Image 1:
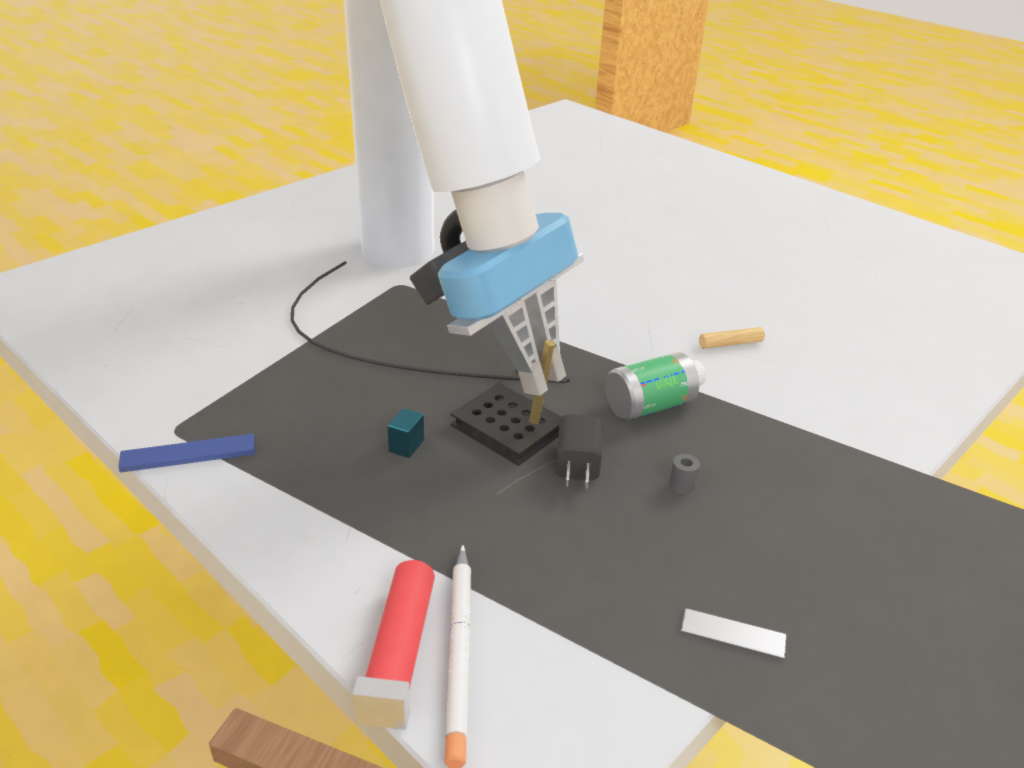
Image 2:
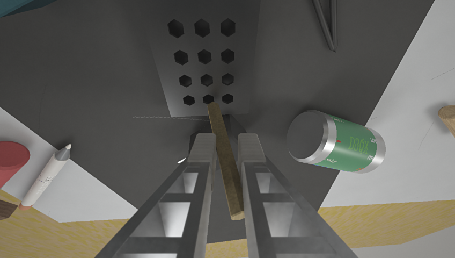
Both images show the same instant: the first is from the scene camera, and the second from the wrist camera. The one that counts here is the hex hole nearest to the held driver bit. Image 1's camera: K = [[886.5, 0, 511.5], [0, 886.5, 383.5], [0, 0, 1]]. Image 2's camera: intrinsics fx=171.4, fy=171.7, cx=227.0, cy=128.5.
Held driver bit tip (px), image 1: (533, 421)
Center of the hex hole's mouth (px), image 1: (529, 428)
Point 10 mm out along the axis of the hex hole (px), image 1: (530, 417)
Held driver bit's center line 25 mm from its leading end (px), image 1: (540, 391)
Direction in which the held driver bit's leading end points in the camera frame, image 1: [-0.15, 0.85, 0.51]
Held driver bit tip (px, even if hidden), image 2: (212, 106)
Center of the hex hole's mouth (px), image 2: (208, 99)
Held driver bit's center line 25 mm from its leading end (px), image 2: (220, 136)
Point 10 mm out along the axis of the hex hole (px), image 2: (208, 109)
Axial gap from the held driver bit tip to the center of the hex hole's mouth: 5.2 mm
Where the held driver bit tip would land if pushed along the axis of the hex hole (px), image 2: (212, 101)
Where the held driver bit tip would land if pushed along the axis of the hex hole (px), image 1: (533, 427)

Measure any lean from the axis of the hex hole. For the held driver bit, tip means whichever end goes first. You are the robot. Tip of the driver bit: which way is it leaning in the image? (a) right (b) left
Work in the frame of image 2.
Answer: b

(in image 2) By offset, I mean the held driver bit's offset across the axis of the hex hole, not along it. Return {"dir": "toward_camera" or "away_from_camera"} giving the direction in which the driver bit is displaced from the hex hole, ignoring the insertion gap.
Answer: {"dir": "away_from_camera"}

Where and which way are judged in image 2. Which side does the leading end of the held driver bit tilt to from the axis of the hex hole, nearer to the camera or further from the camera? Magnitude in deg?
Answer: Nearer, 1.6°
